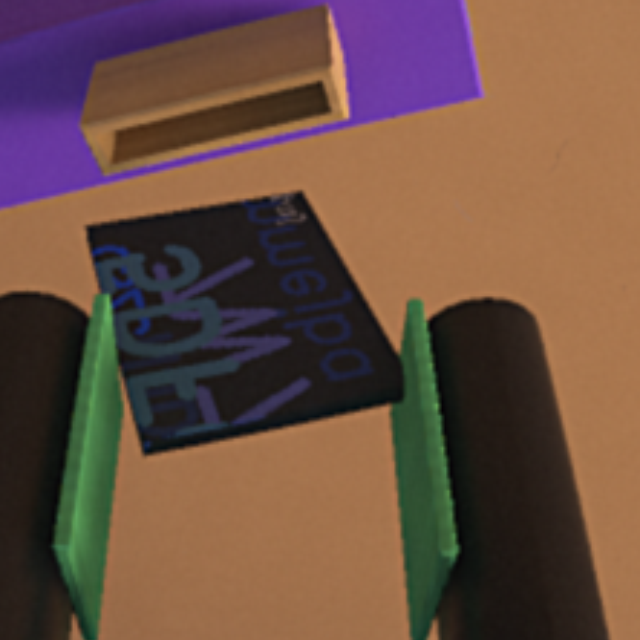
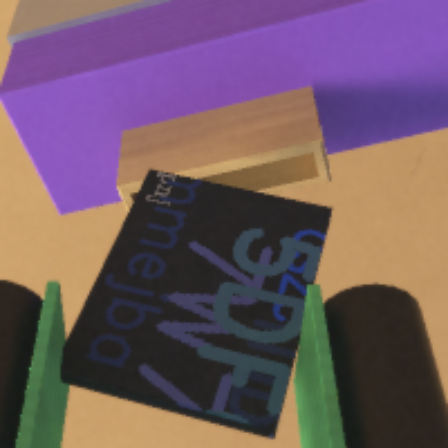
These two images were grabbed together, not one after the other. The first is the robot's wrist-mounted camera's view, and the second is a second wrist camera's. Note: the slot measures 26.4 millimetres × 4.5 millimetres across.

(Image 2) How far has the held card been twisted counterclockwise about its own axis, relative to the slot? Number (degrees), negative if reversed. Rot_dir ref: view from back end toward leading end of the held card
-17
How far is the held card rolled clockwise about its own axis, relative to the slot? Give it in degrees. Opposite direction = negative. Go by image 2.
17
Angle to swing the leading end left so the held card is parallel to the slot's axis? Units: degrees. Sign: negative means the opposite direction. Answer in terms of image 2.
17
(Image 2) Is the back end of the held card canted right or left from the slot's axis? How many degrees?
17° left
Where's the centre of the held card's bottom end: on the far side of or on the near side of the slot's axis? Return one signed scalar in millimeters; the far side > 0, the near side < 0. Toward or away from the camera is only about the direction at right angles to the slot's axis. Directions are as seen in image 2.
-5.7
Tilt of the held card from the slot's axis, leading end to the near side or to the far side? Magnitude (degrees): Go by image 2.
5° to the near side
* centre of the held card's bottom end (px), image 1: (195, 214)
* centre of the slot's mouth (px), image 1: (212, 124)
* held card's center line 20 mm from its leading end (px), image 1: (244, 332)
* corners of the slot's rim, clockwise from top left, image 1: (95, 135), (322, 80), (332, 112), (110, 165)
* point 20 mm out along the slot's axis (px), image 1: (202, 245)
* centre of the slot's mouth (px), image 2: (223, 185)
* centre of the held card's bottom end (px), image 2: (239, 192)
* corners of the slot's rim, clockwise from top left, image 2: (129, 193), (313, 152), (319, 177), (139, 216)
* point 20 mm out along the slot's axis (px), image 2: (228, 288)
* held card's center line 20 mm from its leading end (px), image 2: (194, 314)
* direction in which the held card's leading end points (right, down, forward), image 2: [0.28, -0.69, 0.67]
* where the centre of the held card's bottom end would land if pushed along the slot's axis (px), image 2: (236, 152)
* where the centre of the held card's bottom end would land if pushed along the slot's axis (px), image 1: (200, 165)
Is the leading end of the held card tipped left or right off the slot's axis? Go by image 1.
left
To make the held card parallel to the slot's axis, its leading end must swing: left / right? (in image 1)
right
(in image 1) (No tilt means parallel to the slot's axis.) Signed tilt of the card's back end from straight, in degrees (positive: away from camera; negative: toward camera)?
-8°
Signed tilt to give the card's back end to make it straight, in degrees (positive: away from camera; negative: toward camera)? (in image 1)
+8°
